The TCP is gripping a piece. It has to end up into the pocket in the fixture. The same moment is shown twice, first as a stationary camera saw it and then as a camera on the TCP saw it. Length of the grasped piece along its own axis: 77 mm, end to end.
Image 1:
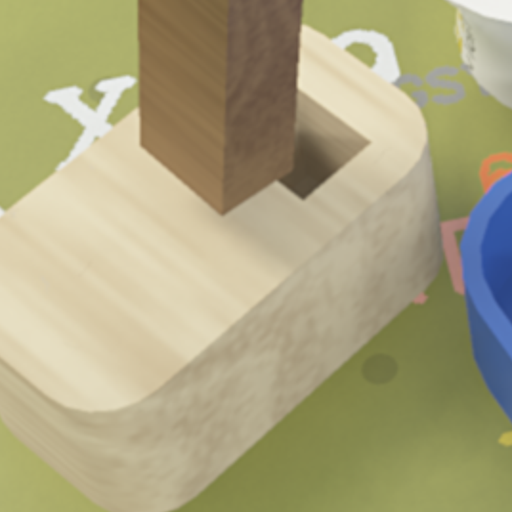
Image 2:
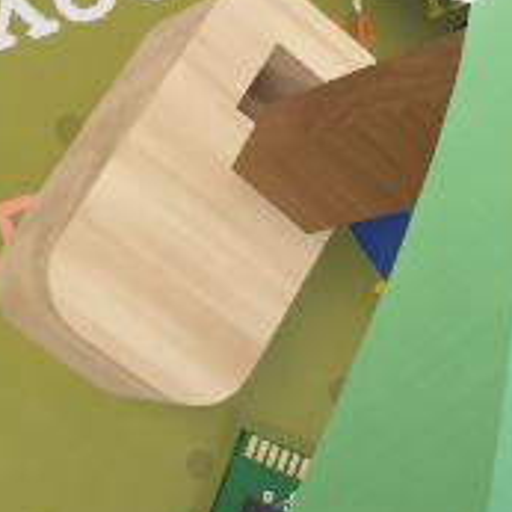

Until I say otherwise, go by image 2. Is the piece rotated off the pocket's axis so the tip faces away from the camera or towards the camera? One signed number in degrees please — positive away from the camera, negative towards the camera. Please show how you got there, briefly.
If it were straight, the piece would be seen about 28° from end-on
It's seen about 38° from end-on
Its tail end leans 38 - 28 = 10° away from the camera, so its tip points towards the camera
Final answer: -10
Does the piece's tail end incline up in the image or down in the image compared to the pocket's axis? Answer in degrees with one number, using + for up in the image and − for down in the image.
3
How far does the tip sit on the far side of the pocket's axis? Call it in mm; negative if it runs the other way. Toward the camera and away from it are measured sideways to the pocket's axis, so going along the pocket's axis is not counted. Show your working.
Image 2: tip at [286, 169], pocket at [296, 107]
Image 1: tip at [216, 158], pocket at [294, 139]
Let g be the gap along the axis, d the offset away from image 2's camera, and s the offset downward in image 2
s ≈ 8.0 mm
In image 2 it looks -3.7 mm out along the axis: 0.49 g + 0.87 d - 0.04 s = -3.7
In image 1 it looks -0.4 mm out along the axis: 0.61 g - 0.09 d - 0.79 s = -0.4
Solving: g = 8.4 mm, d = -8.6 mm
Final answer: -8.6
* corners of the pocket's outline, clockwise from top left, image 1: [216, 135], [286, 79], [372, 142], [303, 201]
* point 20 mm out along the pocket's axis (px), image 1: [272, 39]
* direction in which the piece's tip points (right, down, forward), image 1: [-0.22, 0.61, 0.76]
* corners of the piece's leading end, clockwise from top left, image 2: [266, 104], [339, 170], [307, 234], [230, 168]
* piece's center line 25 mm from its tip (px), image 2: [408, 130]
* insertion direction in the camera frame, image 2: [-0.56, 0.22, 0.80]
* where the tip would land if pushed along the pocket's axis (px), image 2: [258, 175]
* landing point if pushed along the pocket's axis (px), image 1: [227, 198]
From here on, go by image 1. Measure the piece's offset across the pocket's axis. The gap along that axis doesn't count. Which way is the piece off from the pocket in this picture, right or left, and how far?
Left, 9.8 mm
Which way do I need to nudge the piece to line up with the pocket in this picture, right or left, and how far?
Right, 9.8 mm
